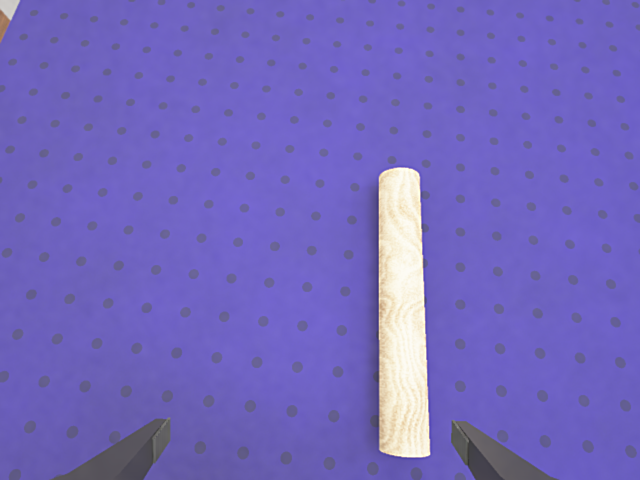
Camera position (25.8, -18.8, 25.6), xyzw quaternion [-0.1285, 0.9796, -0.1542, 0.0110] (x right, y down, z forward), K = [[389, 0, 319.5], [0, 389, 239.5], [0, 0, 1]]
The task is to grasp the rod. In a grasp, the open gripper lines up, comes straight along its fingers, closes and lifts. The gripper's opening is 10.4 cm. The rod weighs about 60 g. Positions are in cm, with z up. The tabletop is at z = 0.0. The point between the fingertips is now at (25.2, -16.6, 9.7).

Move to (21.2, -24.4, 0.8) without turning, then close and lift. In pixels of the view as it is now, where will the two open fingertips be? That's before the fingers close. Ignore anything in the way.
(323, 294) and (484, 296)

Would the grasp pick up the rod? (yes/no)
yes
